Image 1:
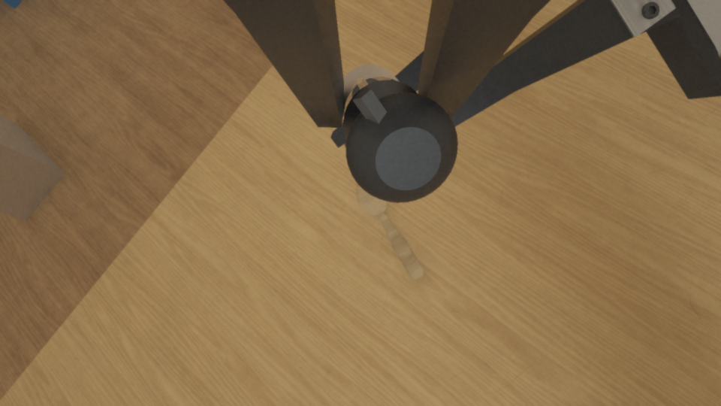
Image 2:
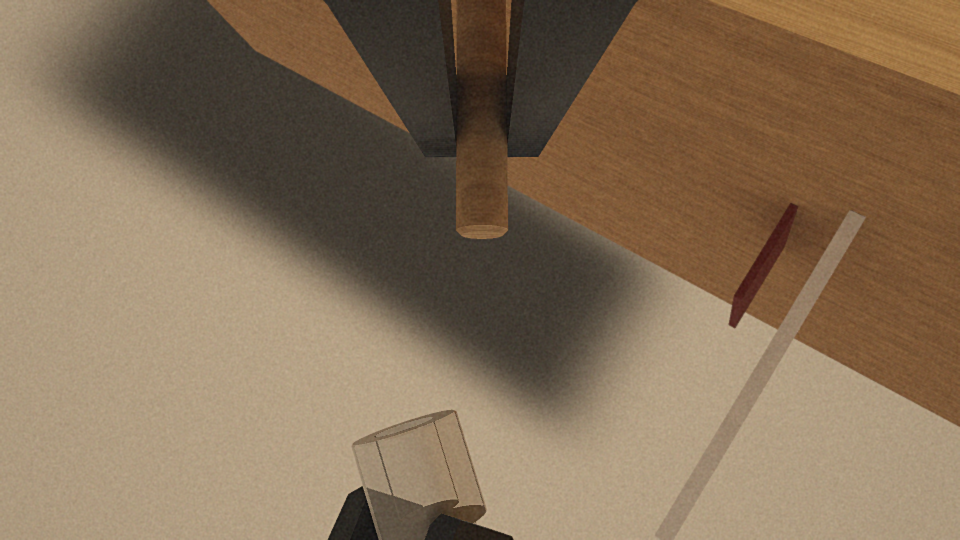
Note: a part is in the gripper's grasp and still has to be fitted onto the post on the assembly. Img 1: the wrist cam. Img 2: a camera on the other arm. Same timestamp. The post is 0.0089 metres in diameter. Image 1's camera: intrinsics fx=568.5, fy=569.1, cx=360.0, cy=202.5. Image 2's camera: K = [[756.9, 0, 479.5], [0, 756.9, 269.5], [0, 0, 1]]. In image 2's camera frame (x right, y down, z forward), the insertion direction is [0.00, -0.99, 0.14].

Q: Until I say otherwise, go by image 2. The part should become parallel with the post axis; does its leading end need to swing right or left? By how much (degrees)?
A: Right, 17.5°
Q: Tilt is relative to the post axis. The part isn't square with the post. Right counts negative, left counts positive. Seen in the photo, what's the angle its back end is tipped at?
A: -17.5°
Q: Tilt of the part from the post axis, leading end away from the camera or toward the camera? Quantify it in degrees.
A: Toward, 3.1°
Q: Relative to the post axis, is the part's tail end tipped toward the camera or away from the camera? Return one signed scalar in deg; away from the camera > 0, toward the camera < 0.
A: 3.1
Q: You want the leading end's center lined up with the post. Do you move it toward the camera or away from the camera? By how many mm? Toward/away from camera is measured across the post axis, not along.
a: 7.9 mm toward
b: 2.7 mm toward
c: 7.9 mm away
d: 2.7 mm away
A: c
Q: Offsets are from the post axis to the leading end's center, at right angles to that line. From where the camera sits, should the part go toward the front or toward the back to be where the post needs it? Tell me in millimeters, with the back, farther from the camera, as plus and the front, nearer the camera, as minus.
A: +7.9 mm
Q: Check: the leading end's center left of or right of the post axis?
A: Left
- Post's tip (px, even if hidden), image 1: (366, 145)
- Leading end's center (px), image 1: (369, 95)
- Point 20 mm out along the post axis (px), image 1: (368, 148)
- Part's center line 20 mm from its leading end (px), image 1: (381, 116)
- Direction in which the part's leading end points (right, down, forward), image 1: [-0.14, -0.41, 0.90]
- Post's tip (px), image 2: (482, 235)
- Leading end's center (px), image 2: (403, 426)
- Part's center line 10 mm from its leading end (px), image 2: (423, 489)
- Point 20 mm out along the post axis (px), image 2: (482, 352)
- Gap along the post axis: 31.6 mm
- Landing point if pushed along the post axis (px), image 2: (405, 225)
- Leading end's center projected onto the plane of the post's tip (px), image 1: (365, 99)
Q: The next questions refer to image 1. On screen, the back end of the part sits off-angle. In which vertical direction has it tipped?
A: Down
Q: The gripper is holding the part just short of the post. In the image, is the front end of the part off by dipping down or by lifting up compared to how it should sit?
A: up
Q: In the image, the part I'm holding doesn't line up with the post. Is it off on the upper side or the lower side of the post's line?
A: upper
